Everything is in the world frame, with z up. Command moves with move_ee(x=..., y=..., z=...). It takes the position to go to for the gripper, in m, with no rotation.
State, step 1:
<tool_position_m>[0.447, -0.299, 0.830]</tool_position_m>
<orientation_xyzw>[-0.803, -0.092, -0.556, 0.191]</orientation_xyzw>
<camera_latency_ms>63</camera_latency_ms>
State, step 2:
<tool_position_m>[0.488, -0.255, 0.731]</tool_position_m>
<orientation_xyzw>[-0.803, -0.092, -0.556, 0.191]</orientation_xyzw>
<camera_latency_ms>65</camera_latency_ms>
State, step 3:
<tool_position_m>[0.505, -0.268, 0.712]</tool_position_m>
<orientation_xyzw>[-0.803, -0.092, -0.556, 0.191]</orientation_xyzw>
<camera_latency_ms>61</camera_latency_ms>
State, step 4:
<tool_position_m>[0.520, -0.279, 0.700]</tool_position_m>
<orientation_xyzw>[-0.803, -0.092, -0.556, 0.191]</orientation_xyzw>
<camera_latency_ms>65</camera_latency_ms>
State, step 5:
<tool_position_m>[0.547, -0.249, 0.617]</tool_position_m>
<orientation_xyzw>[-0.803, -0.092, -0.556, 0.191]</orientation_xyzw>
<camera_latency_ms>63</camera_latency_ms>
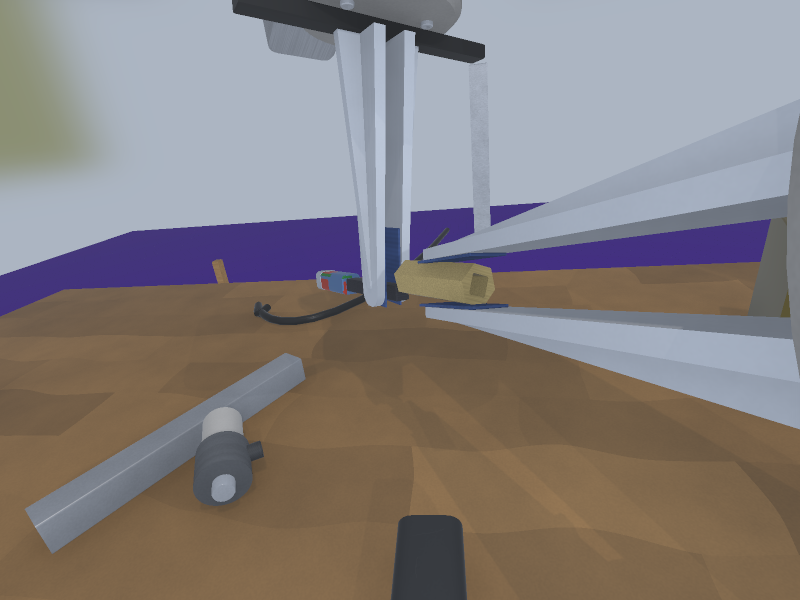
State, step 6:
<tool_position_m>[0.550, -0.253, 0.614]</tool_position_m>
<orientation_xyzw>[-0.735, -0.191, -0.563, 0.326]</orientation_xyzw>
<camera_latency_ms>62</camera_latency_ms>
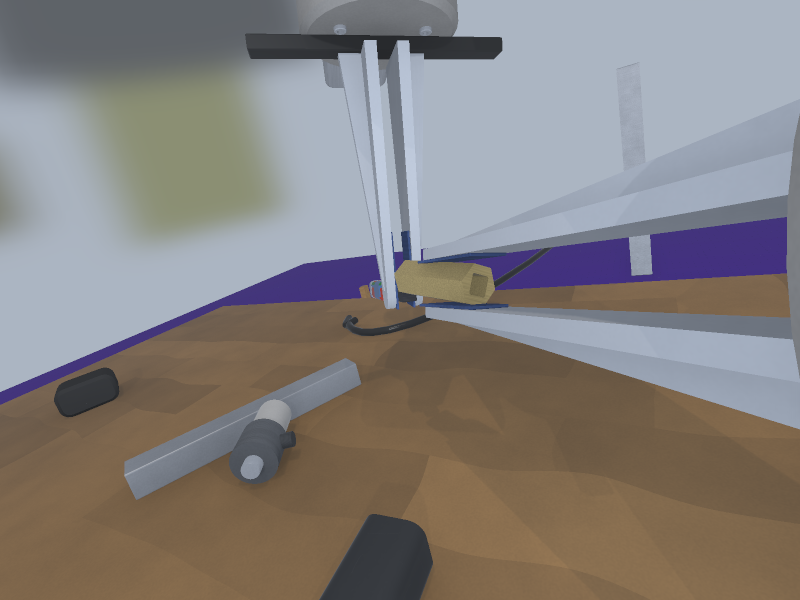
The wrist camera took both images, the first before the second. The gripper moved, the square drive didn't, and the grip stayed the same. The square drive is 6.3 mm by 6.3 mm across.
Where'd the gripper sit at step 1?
[0.447, -0.299, 0.830]
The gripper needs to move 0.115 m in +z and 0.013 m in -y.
move_ee(x=0.550, y=-0.266, z=0.729)
